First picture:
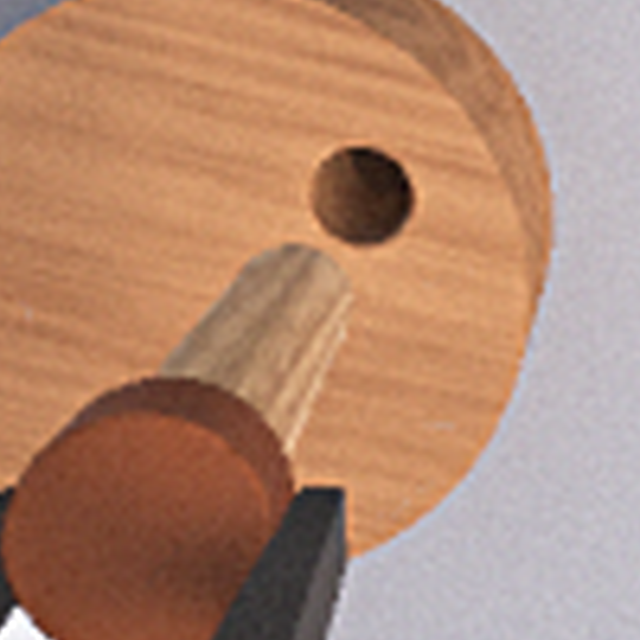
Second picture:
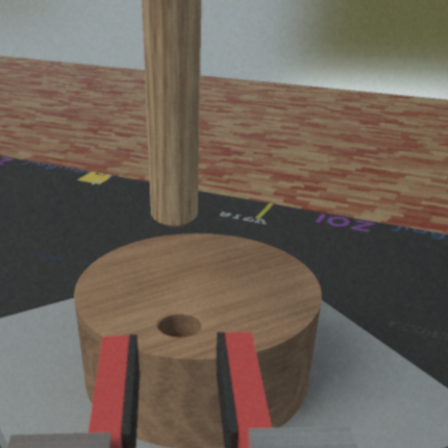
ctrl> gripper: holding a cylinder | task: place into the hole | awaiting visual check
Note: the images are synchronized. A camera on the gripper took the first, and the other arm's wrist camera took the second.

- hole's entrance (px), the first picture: [359, 197]
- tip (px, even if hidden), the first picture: [295, 299]
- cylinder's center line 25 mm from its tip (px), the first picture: [265, 346]
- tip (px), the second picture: [174, 217]
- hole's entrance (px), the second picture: [179, 324]
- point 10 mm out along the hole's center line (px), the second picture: [179, 301]
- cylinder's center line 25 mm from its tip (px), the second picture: [173, 145]
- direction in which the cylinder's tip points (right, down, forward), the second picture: [0.02, 0.68, 0.73]
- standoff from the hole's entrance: 41.8 mm
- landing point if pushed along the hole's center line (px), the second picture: [176, 321]
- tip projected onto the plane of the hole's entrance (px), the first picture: [360, 210]

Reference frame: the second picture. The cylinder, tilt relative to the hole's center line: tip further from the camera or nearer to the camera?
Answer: further

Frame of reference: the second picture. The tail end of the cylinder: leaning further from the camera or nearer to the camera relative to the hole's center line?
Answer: nearer

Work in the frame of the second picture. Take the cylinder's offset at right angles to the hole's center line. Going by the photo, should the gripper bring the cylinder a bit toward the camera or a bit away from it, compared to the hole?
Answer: A bit toward the camera, 1.5 mm.

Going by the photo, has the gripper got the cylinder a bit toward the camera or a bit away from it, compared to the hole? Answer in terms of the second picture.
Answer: A bit away from the camera, 1.5 mm.

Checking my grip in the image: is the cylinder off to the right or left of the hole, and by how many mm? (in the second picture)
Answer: Left, 1.4 mm

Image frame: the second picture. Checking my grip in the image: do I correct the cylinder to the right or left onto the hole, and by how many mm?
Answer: Right, 1.4 mm

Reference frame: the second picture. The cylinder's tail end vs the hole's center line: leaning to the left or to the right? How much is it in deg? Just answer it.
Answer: 0 degrees

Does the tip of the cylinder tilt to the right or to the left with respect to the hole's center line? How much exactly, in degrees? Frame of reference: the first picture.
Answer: left, 6 degrees

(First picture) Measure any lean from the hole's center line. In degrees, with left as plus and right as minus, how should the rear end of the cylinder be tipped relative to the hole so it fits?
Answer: +6°
